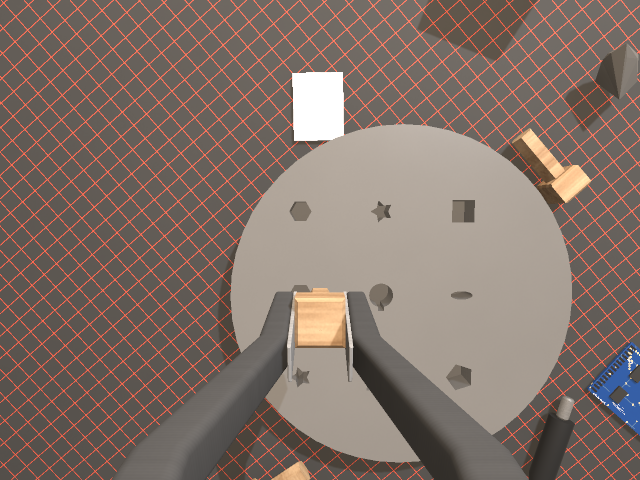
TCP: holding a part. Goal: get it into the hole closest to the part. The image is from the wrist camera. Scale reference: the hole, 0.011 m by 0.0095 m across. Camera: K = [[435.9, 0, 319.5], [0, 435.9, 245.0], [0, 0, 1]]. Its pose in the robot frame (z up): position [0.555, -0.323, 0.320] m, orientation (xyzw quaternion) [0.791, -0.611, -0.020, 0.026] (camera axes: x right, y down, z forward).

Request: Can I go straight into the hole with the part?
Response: No. Shift the part 9 mm left and 4 mm toward the bottom of the picture. Then slide it straight in.

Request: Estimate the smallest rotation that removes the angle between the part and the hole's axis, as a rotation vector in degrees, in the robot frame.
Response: [0, 0, 0]

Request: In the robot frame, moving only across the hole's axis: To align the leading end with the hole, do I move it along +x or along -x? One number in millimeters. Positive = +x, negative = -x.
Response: -7

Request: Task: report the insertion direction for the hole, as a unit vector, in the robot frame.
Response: [0.00, 0.00, -1.00]

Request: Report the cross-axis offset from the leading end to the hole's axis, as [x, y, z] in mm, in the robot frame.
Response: [-6.5, 7.4, 0.0]

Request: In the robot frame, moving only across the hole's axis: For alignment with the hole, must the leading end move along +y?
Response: yes
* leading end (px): (320, 300)
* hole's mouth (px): (300, 295)
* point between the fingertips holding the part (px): (320, 306)
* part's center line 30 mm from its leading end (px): (320, 318)

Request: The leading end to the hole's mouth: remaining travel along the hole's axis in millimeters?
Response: Can't tell exactly from nearly end-on: roughly 23 to 44 mm. A side view would settle it.
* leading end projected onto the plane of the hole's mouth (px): (320, 285)
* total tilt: 0 degrees
